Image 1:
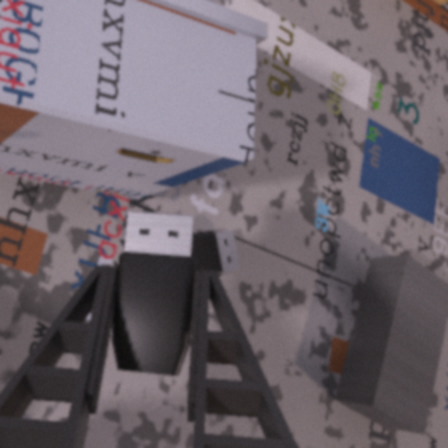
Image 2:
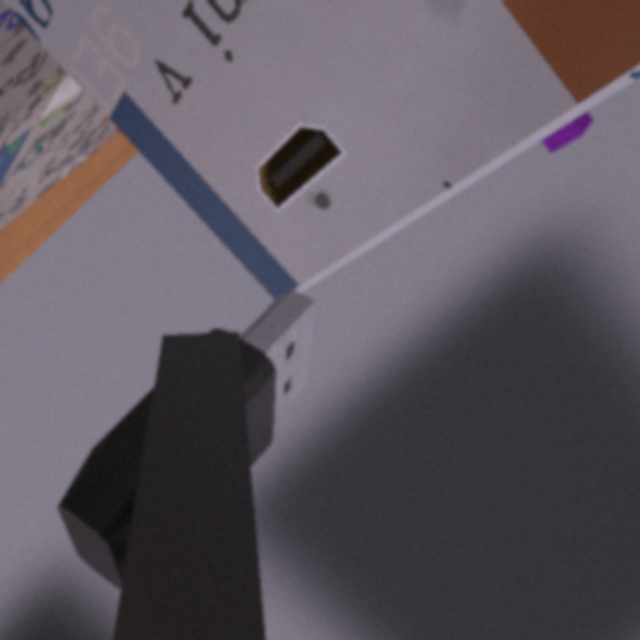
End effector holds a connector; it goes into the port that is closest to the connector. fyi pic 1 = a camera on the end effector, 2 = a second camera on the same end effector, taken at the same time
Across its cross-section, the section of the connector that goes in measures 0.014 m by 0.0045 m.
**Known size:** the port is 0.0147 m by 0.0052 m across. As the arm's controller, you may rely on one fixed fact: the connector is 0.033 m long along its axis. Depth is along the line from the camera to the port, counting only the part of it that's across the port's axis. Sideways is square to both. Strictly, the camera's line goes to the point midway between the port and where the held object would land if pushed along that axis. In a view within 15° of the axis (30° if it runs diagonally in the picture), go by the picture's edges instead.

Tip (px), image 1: (161, 214)
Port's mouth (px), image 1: (144, 156)
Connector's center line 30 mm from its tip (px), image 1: (149, 355)
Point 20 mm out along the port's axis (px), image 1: (139, 237)
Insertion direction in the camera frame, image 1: [0.07, -0.97, 0.22]
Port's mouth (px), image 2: (293, 165)
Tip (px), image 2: (295, 334)
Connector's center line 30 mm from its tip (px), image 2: (114, 525)
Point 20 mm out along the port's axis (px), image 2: (190, 273)
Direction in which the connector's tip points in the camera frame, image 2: [0.63, -0.69, 0.36]
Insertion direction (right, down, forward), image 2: [0.60, -0.72, 0.35]
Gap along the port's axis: 16.7 mm
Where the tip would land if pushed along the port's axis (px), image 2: (373, 241)
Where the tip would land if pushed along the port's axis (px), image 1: (165, 142)
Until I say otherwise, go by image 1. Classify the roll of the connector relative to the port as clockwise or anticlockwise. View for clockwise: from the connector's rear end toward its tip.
Anticlockwise
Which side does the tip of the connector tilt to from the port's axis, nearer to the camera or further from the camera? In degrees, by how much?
Nearer, 2 degrees
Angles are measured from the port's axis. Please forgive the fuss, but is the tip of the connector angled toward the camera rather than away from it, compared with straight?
Yes
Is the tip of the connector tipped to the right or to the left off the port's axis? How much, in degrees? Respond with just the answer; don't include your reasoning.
Right, 1 degree
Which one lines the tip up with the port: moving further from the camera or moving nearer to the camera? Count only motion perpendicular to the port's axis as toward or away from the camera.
Further
